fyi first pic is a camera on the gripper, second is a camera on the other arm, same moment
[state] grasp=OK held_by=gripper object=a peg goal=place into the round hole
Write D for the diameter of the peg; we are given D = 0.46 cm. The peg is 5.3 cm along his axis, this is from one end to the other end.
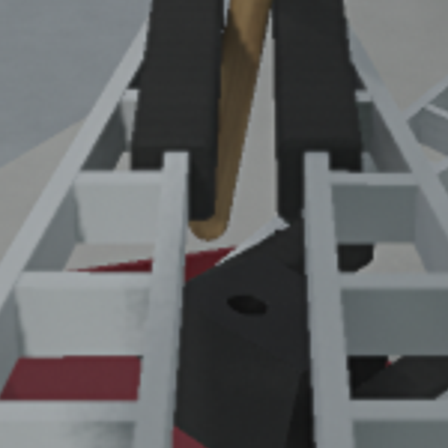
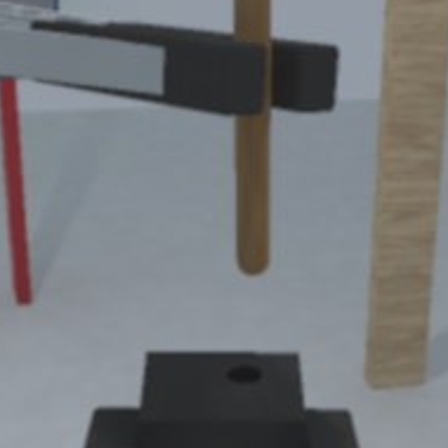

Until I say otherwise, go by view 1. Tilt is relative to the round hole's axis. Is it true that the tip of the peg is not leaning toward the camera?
Yes
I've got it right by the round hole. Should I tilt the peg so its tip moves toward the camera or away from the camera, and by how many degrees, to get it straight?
Tip toward the camera, 2°
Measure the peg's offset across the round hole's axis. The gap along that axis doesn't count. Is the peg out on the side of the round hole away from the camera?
No
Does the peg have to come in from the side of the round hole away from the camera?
No
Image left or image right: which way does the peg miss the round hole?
Image left
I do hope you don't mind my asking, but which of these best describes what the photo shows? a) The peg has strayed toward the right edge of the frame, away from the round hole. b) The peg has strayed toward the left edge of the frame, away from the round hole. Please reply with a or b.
b
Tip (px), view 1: (204, 238)
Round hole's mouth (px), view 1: (248, 304)
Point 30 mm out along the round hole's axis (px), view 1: (295, 72)
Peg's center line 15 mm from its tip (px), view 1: (228, 119)
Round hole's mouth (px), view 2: (244, 373)
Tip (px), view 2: (253, 274)
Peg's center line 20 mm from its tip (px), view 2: (252, 132)
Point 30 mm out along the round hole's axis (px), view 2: (247, 162)
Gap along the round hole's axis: 10.6 mm
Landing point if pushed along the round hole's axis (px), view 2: (251, 342)
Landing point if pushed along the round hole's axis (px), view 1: (189, 320)
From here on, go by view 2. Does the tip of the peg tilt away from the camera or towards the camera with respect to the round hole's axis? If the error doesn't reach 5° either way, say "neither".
neither
